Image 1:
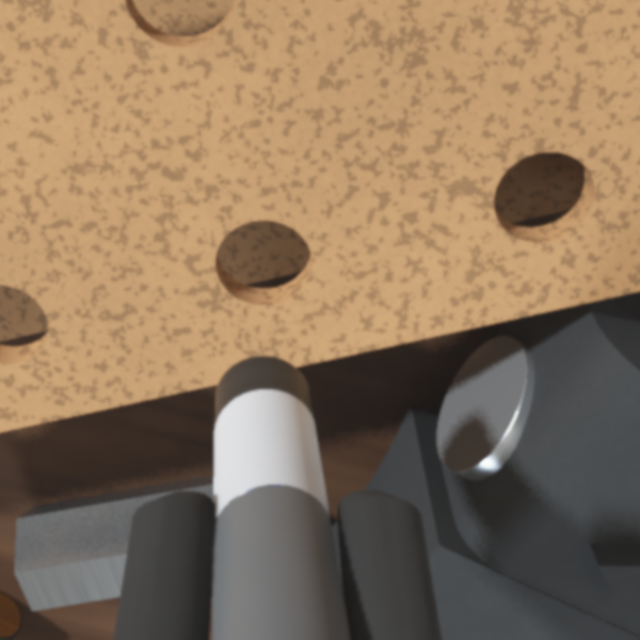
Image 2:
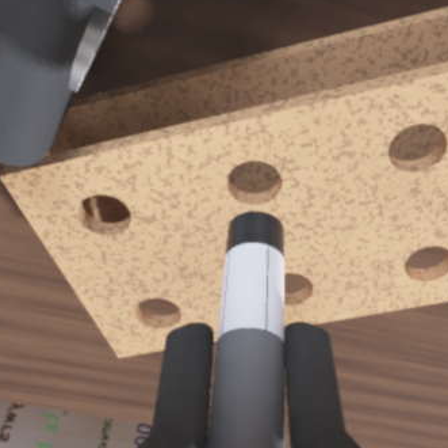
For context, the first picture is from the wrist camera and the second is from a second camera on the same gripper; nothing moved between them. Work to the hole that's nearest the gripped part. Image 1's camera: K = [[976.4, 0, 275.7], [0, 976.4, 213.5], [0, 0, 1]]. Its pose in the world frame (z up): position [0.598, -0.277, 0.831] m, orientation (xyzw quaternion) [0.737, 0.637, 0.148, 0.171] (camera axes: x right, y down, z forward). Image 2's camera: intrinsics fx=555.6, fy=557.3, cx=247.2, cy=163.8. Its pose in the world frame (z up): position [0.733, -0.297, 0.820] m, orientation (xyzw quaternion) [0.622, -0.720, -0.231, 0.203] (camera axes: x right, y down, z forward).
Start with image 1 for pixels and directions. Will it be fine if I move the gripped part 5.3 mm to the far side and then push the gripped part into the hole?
No. That move goes the wrong way. Tilt the gripped part's rear end 3° left and 7° to the far side, pivoting on its tip. Move the gripped part 5.3 mm to the near side. Then push it straight in.

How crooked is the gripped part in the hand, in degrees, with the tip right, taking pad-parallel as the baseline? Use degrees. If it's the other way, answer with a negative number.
-3
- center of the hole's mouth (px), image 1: (263,263)
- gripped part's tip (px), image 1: (262,395)
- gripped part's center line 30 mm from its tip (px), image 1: (276,581)
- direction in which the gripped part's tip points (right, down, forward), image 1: [-0.05, -0.34, 0.94]
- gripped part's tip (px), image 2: (256,228)
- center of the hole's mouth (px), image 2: (254,183)
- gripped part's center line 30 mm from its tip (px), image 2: (248,383)
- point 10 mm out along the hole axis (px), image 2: (255,213)
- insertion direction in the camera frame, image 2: [0.00, -0.58, 0.81]
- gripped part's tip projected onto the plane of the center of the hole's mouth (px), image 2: (254,164)
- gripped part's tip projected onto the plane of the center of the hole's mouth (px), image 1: (264,299)
